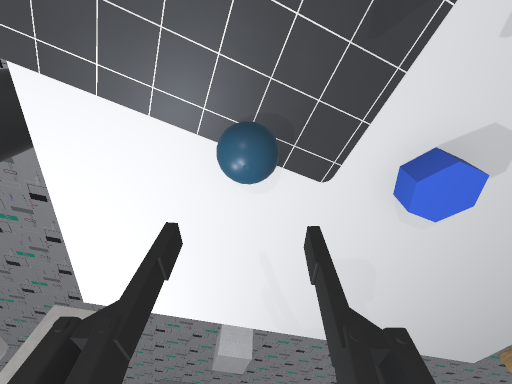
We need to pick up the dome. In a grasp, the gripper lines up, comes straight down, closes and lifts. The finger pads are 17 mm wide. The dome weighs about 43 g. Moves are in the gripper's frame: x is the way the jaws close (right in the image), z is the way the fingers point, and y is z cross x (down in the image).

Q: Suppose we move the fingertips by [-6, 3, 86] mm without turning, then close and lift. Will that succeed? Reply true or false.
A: false

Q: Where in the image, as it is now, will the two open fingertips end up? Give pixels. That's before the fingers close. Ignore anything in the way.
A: [203, 168] and [283, 170]

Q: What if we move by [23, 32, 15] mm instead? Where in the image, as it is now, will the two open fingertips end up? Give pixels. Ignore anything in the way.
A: [227, 251] and [329, 254]

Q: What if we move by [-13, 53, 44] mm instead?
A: [192, 241] and [275, 243]
